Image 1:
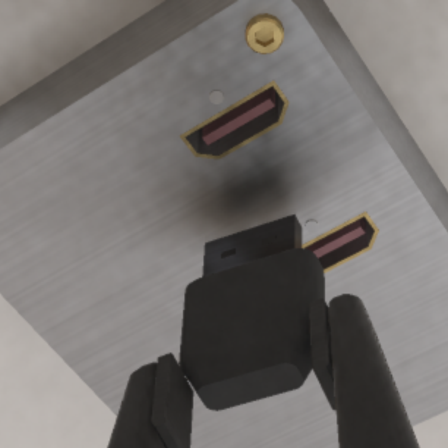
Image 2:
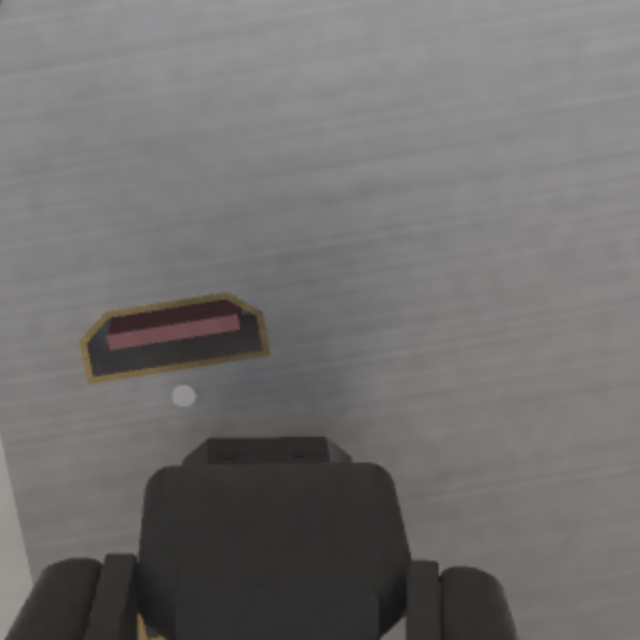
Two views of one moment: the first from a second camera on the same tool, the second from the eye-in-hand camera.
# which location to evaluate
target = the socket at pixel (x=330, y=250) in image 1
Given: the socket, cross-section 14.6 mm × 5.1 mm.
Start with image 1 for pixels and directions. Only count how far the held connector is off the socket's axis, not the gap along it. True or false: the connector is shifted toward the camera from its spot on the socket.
True

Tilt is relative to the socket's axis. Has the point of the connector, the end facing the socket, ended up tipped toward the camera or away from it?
Toward the camera

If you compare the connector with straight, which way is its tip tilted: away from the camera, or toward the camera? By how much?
Toward the camera, 5 degrees

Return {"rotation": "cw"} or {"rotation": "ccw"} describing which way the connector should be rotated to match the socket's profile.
{"rotation": "ccw"}

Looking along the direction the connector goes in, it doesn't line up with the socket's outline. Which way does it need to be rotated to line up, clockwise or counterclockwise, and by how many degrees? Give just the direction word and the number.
counterclockwise 10
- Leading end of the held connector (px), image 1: [255, 238]
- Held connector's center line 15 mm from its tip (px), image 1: [253, 310]
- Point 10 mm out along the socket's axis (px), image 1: [332, 290]
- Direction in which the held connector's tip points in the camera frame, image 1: [0.04, -0.73, 0.68]
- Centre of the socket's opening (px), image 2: [172, 336]
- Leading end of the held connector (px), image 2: [267, 462]
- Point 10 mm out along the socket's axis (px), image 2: [163, 383]
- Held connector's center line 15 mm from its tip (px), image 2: [272, 535]
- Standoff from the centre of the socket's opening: 5 mm
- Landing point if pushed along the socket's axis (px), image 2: [268, 437]
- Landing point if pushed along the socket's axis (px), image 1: [255, 220]

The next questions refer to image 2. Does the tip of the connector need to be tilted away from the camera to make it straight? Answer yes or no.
no

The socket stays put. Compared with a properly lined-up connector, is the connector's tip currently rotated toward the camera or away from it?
The tip is rotated 5° away from the camera.
